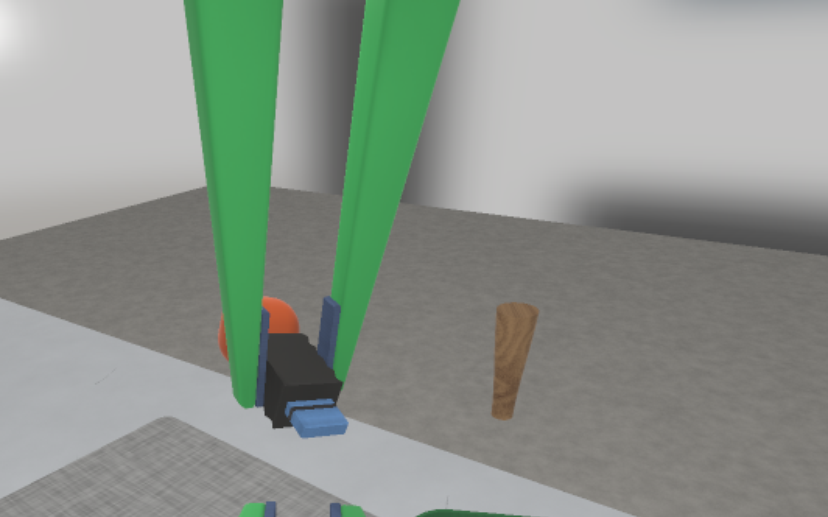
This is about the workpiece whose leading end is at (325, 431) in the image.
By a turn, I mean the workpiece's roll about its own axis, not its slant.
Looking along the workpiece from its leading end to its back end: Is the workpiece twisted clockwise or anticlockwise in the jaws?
clockwise
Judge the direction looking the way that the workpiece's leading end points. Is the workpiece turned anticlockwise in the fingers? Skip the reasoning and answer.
yes
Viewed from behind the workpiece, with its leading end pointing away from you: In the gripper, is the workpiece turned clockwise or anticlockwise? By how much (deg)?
anticlockwise, 6 degrees
